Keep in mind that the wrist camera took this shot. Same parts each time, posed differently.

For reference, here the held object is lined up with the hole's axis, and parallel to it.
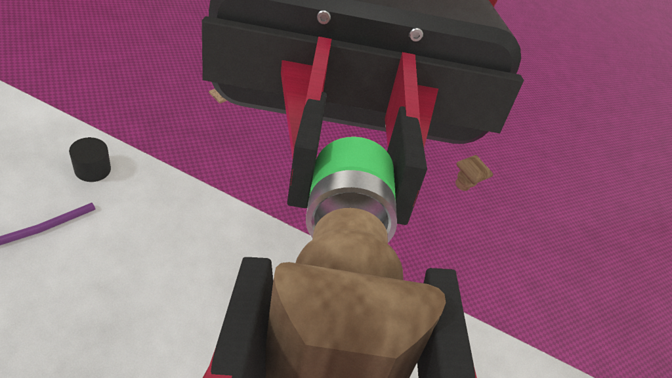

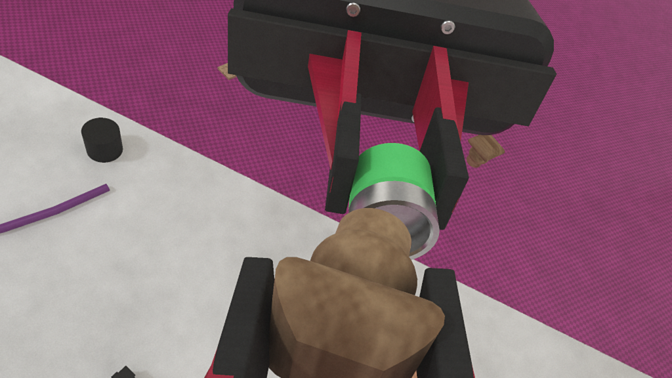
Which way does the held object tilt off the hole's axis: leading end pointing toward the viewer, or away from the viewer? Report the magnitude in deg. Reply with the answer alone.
2.2° away

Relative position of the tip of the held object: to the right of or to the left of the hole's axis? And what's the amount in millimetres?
4 mm left
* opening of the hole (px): (392, 233)

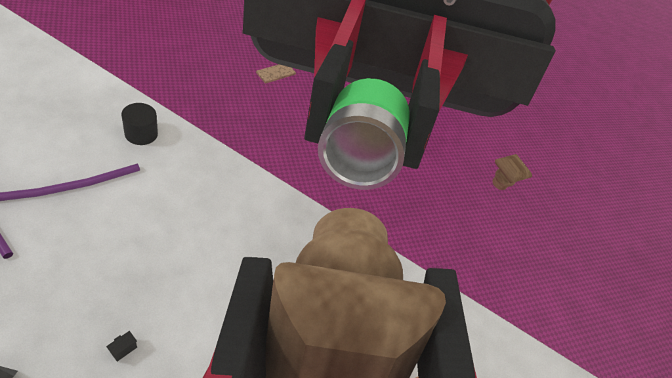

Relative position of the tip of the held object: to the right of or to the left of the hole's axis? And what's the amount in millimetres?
3 mm right
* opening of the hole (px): (360, 154)

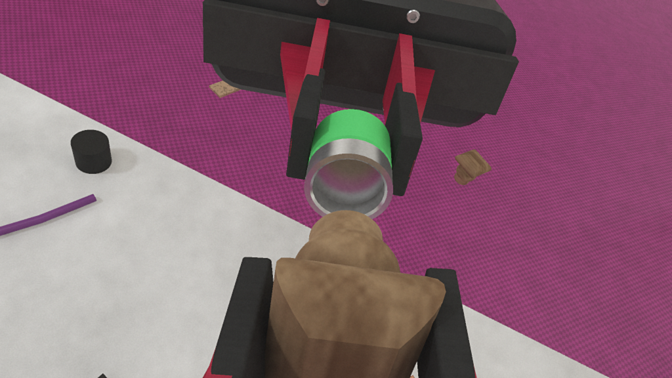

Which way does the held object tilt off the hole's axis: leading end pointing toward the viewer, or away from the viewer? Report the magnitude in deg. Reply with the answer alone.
3.9° away
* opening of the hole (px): (348, 190)

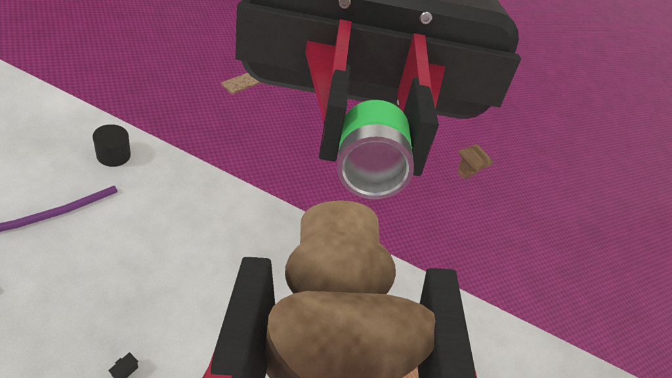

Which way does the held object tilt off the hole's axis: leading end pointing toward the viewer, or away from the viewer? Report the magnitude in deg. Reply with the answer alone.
20.2° toward

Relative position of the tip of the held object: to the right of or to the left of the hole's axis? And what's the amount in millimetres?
9 mm left
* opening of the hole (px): (375, 169)

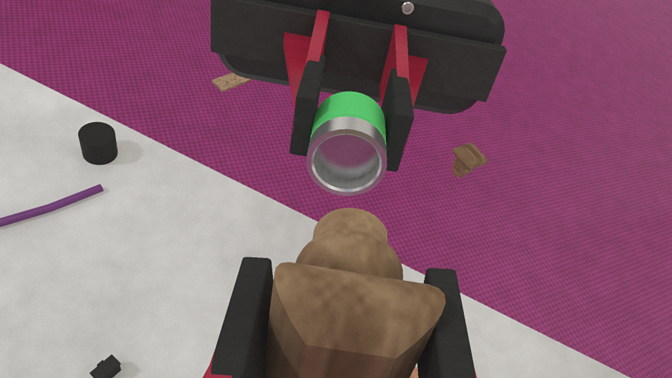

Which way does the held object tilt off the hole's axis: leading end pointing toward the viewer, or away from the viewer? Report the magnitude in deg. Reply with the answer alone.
0.0°

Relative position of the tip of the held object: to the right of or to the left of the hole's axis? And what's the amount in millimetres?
2 mm right
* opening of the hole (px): (346, 164)

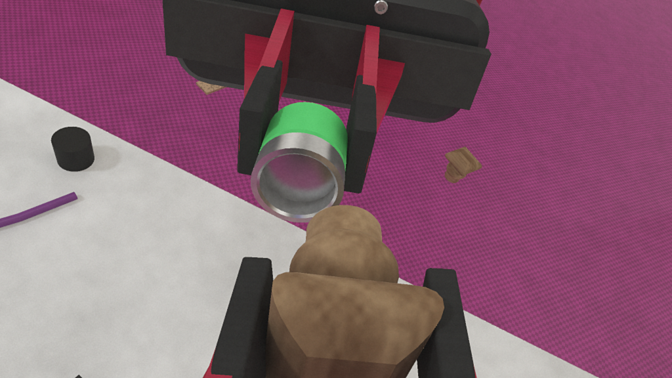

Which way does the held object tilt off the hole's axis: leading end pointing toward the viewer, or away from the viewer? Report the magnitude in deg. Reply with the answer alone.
4.6° toward

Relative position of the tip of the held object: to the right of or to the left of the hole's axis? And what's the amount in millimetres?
12 mm right
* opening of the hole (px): (297, 187)

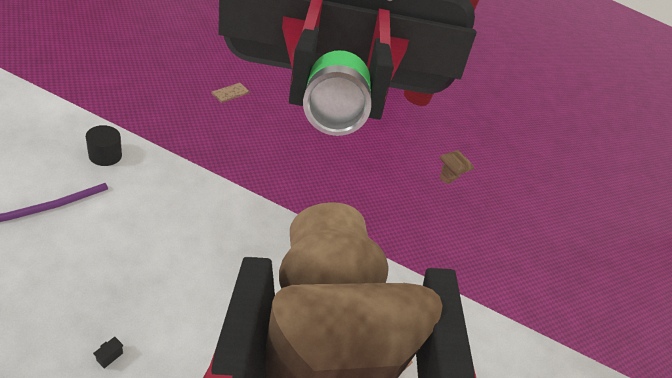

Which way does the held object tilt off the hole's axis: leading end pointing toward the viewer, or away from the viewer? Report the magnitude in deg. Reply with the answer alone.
14.1° toward

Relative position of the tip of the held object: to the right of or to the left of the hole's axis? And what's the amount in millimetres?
1 mm right
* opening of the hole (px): (337, 105)
